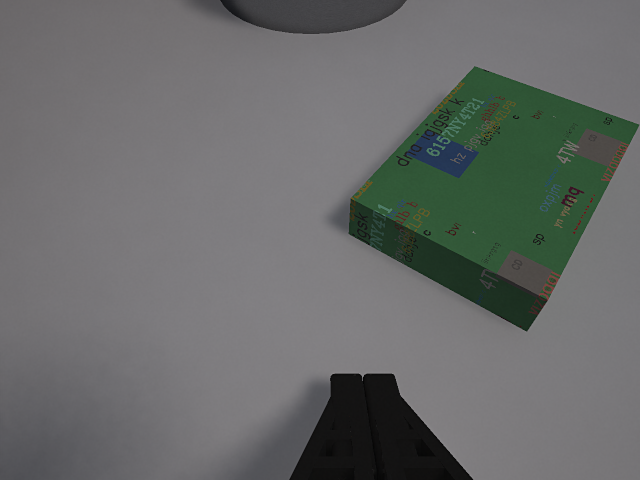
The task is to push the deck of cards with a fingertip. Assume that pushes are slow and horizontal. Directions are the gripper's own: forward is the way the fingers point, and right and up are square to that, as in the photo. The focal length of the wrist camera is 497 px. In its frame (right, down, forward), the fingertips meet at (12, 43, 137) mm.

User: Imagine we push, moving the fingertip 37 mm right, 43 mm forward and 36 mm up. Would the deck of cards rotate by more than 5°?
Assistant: No.

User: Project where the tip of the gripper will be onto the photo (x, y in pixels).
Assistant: (461, 236)

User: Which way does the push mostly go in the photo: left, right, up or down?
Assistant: up

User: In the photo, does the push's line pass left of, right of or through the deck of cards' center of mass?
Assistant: Through it
